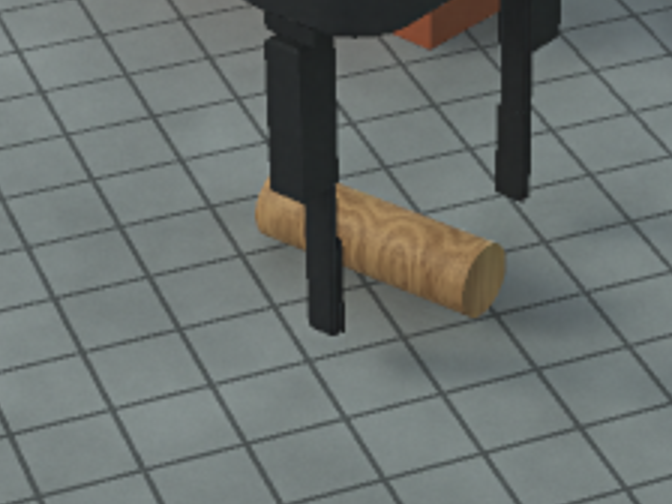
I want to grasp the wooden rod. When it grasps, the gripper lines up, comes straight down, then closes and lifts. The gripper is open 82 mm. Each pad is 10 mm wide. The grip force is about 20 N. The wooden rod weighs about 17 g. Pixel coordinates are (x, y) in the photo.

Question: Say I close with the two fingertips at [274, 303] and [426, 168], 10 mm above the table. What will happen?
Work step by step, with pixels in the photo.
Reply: Way in: clear.
The fingers overlap it by 12 mm from their tips.
Width at the pads: 22 mm
Once gripped, the pads press on it head-on.
Weight: about 17 g
Center of mass: [379, 239], 9 mm horizontally from the middle of where it's gripped
The pads can hold that.
Answer: It's held firmly, and lifts cleanly.
